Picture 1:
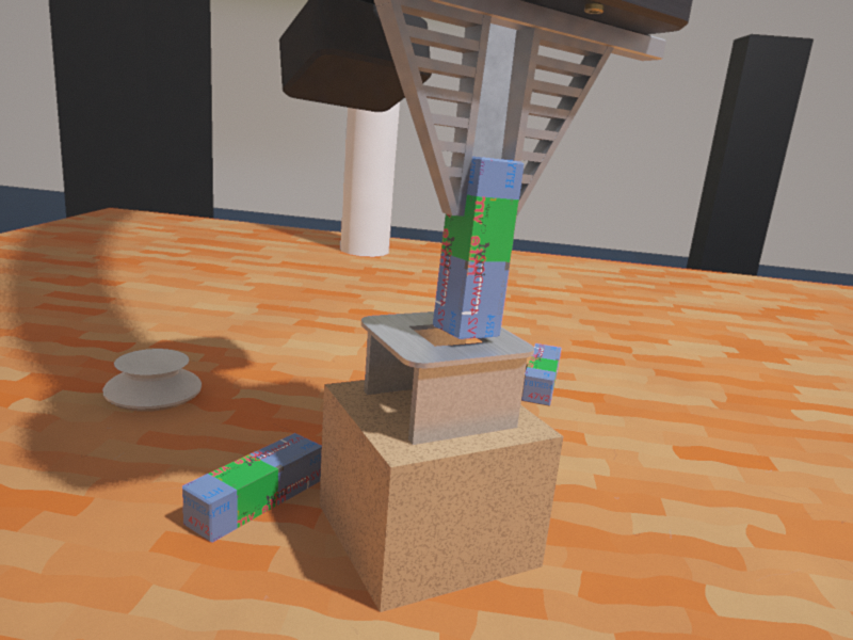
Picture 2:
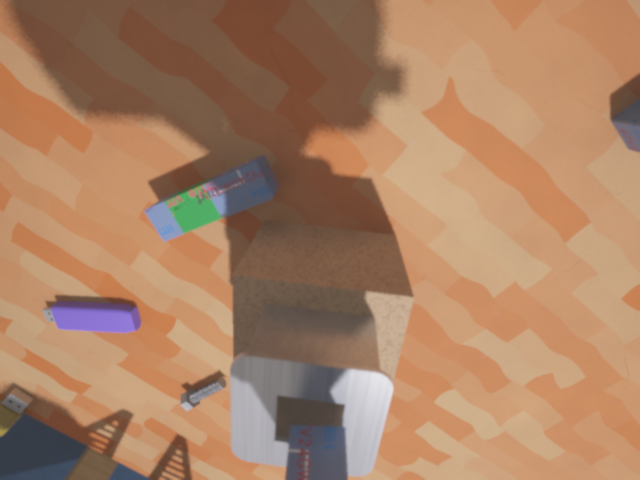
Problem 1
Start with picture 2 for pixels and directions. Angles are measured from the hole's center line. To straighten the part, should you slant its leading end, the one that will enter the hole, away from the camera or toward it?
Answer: toward
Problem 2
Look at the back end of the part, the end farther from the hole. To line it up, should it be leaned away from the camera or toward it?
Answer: Away
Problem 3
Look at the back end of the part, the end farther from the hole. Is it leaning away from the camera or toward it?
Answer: Toward it
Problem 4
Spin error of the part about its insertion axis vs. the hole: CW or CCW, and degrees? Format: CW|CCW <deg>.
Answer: CCW 4
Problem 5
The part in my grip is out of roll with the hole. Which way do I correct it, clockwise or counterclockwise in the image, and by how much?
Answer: Clockwise, by 4°.
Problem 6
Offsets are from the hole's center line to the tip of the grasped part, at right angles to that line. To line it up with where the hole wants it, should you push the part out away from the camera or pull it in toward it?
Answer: Pull in
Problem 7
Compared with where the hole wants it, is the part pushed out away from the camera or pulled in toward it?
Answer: Pushed out
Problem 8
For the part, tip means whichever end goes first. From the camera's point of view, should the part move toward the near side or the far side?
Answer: Toward the near side.
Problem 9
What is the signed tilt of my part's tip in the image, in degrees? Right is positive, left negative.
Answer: -3°
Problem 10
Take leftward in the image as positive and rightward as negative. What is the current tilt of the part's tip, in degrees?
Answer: 3°
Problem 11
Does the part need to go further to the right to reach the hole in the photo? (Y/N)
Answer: N
